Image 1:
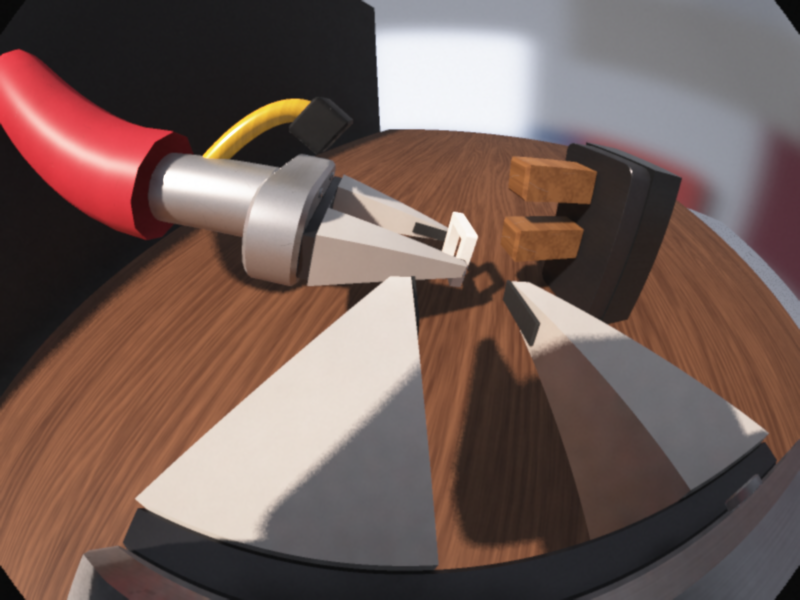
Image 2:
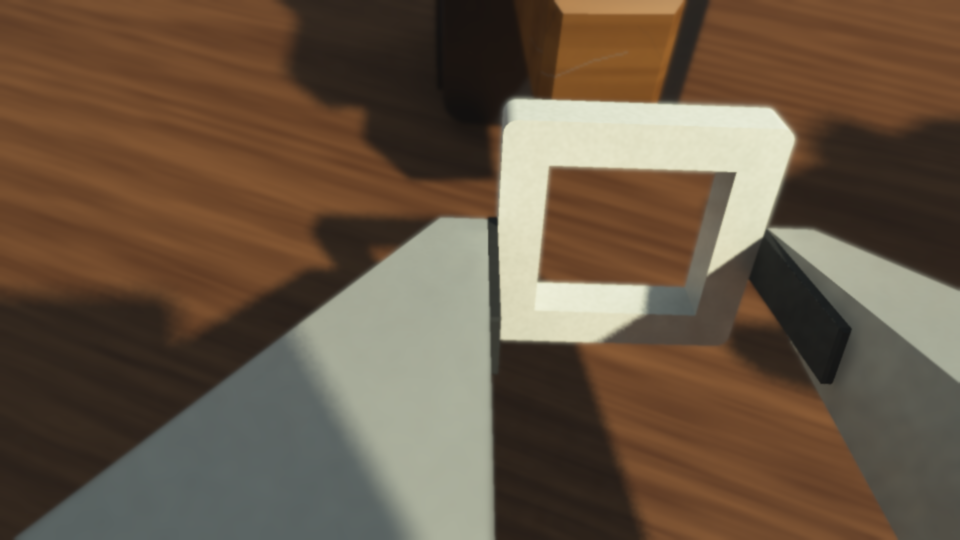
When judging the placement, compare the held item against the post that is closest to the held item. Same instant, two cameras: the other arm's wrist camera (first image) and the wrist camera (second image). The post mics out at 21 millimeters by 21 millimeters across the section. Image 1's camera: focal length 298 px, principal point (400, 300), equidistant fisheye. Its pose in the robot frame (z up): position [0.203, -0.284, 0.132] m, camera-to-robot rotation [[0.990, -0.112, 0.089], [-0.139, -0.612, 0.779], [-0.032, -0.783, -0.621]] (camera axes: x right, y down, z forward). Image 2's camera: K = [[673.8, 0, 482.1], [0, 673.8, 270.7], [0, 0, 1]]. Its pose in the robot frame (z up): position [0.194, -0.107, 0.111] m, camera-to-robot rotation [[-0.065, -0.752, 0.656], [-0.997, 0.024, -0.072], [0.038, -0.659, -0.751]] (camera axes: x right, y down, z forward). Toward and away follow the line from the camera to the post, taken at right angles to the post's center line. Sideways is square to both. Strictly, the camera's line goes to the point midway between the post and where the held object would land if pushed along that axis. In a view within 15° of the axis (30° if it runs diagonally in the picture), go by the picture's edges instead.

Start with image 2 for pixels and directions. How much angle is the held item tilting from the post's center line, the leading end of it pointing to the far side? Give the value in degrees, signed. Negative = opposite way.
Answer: +13
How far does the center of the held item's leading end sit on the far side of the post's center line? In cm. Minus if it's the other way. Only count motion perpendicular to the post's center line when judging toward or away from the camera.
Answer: +0.49
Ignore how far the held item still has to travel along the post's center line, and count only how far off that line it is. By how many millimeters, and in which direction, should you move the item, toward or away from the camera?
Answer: 4.9 mm toward the camera
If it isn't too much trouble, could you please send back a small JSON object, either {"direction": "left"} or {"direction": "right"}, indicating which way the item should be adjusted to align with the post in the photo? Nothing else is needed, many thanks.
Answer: {"direction": "right"}
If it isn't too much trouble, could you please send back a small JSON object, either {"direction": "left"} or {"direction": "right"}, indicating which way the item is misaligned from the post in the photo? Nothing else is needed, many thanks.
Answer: {"direction": "left"}
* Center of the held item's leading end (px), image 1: (462, 249)
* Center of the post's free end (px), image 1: (507, 238)
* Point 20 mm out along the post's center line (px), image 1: (478, 240)
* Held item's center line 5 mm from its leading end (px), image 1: (454, 247)
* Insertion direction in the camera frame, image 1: [0.99, -0.11, 0.09]
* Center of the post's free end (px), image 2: (609, 64)
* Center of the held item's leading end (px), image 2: (620, 219)
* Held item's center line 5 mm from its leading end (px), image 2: (626, 239)
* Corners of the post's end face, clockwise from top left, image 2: (563, 13), (674, 14), (649, 108), (550, 109)
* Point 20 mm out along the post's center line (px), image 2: (635, 142)
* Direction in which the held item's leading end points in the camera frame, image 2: [0.01, -0.60, 0.80]
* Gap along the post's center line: 2.88 cm
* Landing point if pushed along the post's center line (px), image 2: (586, 99)
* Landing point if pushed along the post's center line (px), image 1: (504, 246)
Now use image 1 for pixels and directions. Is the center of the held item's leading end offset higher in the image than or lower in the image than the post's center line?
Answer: Lower
